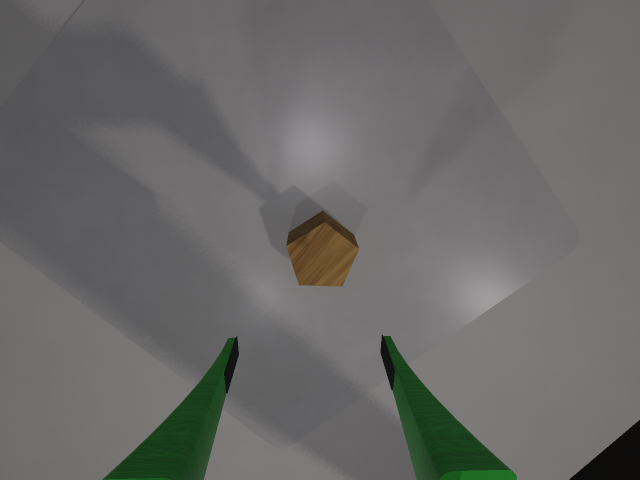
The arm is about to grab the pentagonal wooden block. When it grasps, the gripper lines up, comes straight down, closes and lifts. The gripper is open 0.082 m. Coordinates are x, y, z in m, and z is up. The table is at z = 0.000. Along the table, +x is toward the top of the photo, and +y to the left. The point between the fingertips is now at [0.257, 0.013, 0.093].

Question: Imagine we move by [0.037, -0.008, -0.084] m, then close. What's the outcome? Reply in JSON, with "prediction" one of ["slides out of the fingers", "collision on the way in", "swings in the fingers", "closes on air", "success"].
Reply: {"prediction": "success"}

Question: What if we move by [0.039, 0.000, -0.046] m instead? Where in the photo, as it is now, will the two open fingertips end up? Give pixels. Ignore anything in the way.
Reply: [246, 251] and [371, 251]

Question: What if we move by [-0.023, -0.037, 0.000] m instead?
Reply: [303, 376] and [439, 373]
